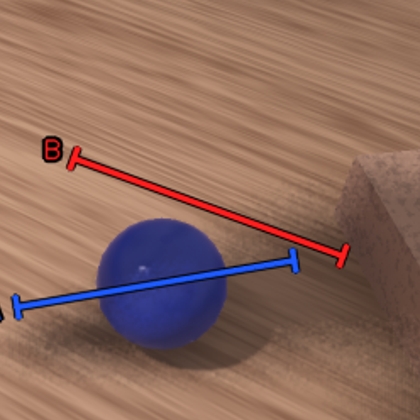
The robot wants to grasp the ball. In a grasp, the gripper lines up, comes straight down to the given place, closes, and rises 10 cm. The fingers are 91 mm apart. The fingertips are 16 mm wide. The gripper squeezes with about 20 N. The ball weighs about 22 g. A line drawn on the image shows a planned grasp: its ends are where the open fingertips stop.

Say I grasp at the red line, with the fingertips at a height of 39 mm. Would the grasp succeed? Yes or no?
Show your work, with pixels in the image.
Open fingertips: (73, 158) and (342, 256)
Way in: clear.
Between the pads: nothing. They close 2 mm short of it.
Answer: No
